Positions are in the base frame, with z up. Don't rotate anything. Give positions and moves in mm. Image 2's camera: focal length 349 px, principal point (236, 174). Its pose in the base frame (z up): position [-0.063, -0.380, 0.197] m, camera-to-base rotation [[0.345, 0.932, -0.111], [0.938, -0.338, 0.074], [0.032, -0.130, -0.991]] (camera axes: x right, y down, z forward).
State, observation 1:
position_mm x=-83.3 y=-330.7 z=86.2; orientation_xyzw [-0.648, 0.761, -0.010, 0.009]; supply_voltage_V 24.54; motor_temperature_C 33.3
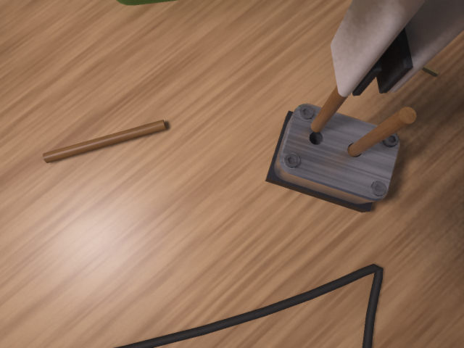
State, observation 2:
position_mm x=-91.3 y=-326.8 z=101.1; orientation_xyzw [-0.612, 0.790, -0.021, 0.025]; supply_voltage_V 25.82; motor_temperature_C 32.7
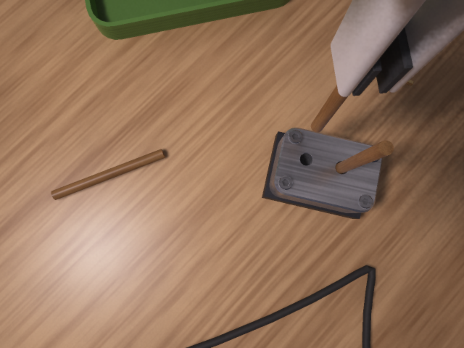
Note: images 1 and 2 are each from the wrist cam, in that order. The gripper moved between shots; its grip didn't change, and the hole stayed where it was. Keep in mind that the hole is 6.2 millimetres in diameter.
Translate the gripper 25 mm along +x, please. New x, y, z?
x=-66.3 y=-326.8 z=101.1
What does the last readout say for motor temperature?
32.7 C
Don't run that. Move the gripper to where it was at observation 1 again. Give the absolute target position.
x=-83.3 y=-330.7 z=86.2
